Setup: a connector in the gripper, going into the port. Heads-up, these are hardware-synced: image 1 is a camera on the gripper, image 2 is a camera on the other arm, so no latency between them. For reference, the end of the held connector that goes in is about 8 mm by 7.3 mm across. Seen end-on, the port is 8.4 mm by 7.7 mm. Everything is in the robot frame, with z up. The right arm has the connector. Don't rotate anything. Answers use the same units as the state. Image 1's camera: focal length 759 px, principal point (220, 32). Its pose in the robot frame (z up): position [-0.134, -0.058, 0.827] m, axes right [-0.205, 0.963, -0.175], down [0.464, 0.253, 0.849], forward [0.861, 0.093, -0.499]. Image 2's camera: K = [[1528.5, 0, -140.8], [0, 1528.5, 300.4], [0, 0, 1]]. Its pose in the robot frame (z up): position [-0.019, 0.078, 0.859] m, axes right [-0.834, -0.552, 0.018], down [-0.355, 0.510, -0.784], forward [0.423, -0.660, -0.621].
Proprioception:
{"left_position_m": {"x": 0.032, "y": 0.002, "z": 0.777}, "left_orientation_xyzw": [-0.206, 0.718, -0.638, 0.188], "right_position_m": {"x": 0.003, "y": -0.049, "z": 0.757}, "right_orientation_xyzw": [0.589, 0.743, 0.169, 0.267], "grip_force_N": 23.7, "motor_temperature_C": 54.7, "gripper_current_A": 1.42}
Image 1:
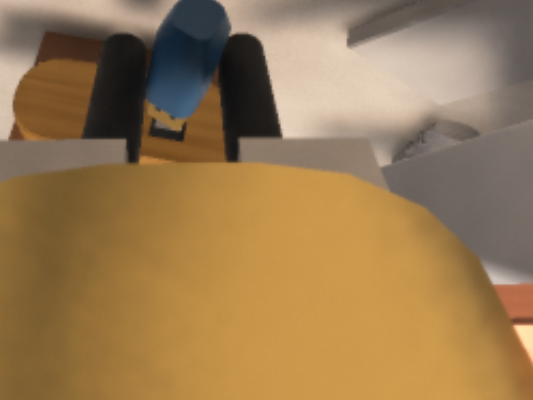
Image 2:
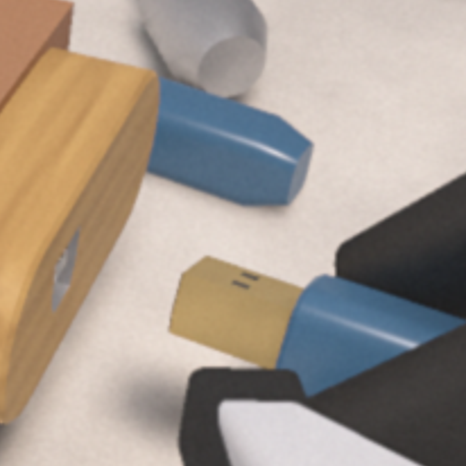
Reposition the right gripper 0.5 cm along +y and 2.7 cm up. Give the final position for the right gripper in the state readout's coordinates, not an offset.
{"x": 0.003, "y": -0.044, "z": 0.784}
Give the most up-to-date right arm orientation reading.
[0.589, 0.743, 0.169, 0.267]
